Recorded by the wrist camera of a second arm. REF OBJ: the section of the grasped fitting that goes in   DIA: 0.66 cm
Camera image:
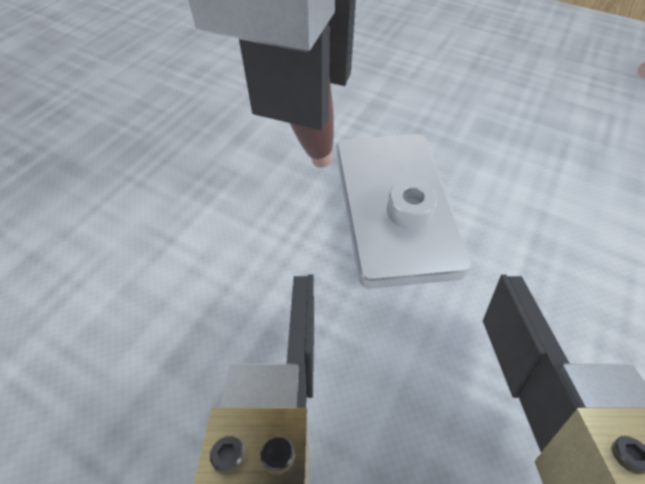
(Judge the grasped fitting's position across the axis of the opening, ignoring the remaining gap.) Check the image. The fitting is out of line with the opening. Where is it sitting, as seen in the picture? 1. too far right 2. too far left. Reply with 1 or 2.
2
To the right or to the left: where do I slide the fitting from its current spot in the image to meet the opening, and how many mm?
To the right, 29.8 mm
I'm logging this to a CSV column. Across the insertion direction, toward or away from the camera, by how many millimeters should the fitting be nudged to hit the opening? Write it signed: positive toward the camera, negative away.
5.2
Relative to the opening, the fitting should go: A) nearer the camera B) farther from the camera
A
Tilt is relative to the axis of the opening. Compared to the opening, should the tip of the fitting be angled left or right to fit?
Left.
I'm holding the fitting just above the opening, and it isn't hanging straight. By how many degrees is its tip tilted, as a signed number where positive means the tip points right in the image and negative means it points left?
9.4°
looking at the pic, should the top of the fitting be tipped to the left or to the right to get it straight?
right
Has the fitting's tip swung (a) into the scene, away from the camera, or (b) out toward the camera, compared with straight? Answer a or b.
a
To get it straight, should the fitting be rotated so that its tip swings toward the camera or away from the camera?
Toward the camera
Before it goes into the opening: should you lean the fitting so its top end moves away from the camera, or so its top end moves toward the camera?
away
